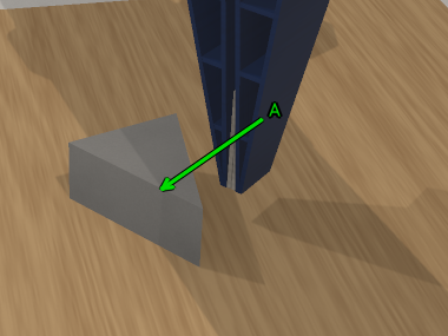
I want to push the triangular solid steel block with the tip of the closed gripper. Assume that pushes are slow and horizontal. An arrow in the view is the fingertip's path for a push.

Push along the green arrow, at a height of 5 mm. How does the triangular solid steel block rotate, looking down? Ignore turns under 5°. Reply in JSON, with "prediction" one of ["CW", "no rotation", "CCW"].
{"prediction": "CCW"}
